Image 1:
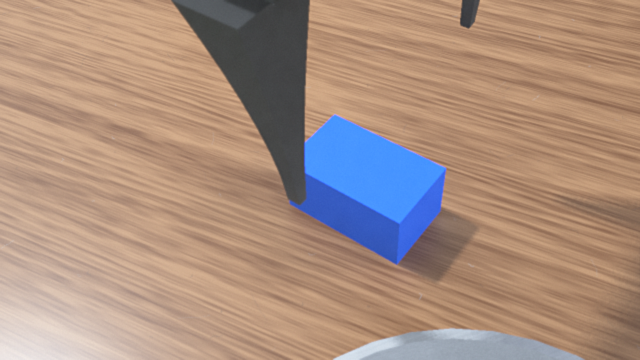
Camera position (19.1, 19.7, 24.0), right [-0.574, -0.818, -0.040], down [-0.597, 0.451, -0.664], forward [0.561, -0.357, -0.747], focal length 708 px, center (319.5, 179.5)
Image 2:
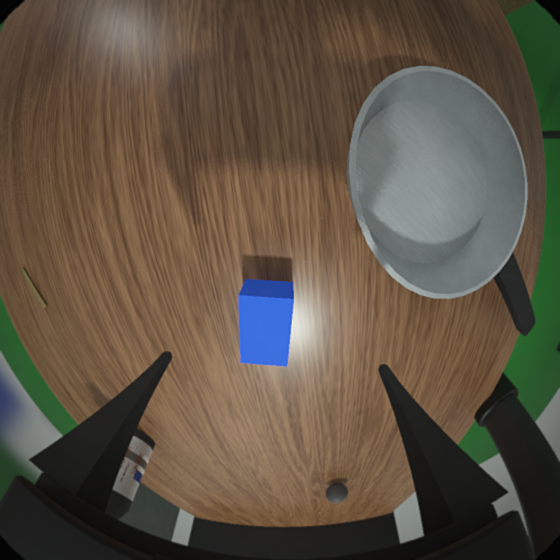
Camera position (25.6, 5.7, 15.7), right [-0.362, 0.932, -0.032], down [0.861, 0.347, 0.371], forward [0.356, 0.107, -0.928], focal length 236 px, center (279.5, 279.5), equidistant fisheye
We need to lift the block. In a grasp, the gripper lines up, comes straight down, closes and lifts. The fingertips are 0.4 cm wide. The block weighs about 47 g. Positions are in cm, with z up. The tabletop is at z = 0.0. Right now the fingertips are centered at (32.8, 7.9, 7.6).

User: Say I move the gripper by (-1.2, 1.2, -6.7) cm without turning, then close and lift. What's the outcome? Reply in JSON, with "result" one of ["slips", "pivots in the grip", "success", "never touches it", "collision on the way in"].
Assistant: {"result": "slips"}

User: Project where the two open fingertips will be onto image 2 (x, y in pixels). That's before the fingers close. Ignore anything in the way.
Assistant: (228, 288) and (370, 296)

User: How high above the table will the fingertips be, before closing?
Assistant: 0.9 cm

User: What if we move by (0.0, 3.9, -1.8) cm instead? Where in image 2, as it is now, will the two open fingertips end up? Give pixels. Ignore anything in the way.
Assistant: (249, 358) and (416, 358)

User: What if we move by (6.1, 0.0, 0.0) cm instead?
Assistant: (166, 414) and (322, 431)

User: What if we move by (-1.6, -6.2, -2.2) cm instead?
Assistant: (104, 268) and (274, 277)

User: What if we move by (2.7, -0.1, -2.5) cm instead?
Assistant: (182, 358) and (342, 370)
